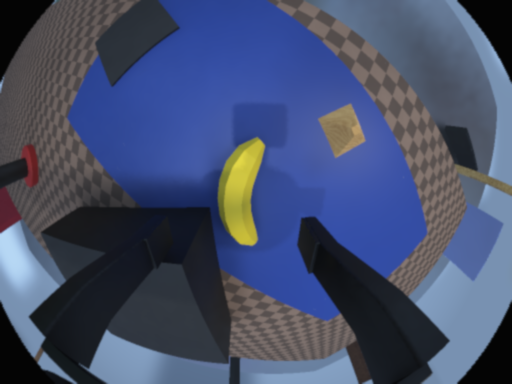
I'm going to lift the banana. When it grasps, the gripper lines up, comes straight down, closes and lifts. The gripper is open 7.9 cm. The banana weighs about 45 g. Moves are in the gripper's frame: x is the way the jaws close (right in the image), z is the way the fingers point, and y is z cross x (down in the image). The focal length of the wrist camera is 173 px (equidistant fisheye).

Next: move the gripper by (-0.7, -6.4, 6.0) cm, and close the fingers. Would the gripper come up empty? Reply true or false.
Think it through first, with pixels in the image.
Open fingertips: (185, 126) and (277, 125)
Their height above the table: 1.2 cm
Way in: clear.
Between the pads: nothing. They close 0.5 cm to the side of it.
Answer: true

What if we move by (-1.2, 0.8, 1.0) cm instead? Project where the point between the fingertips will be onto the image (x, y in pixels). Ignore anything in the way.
(215, 234)

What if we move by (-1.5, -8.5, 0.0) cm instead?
(200, 78)

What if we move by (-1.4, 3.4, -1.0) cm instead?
(213, 283)

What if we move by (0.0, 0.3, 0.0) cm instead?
(232, 237)

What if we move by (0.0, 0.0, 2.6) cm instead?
(235, 213)

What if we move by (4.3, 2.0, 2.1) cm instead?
(293, 240)

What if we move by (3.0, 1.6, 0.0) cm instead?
(281, 253)
